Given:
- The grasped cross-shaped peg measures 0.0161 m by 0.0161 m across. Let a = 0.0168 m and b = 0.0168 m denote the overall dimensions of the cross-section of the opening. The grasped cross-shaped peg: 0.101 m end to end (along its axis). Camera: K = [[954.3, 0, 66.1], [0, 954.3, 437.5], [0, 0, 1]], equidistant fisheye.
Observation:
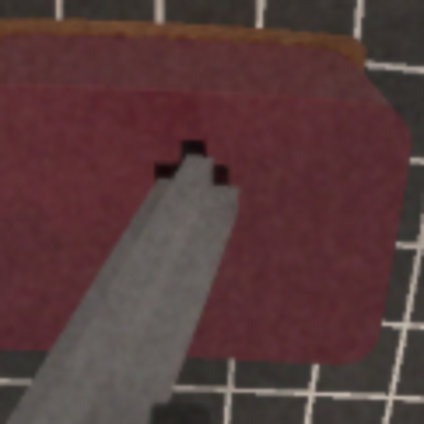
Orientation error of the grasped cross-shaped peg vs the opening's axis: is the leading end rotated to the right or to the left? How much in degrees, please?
11.7 degrees right

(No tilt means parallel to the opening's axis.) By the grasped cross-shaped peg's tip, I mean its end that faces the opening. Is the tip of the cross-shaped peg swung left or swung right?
It's swung right.

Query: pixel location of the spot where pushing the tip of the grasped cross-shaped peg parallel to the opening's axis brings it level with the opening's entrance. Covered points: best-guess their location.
(193, 153)

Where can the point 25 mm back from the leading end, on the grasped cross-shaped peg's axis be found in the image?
(175, 241)

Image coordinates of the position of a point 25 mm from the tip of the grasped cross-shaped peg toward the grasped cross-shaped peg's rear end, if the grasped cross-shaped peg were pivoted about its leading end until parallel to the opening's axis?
(205, 244)

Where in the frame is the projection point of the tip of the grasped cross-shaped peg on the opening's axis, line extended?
(197, 219)

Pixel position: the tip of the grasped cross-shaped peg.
(198, 193)

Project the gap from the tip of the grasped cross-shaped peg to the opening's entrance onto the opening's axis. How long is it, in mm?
25.6 mm

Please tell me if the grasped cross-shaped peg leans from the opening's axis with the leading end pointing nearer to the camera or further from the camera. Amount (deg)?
2.3 degrees further

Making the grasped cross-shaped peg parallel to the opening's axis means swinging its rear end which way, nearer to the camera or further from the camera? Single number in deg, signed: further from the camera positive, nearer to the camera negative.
2.3

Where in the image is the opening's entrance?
(192, 176)

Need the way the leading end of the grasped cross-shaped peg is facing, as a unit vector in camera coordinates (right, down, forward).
[0.28, -0.55, 0.78]

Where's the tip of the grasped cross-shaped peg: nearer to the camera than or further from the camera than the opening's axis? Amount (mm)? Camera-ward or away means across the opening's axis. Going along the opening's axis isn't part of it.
5.4 mm nearer

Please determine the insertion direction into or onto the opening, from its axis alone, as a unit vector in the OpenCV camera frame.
[0.08, -0.58, 0.81]

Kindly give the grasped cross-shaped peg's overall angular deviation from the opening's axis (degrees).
11.9
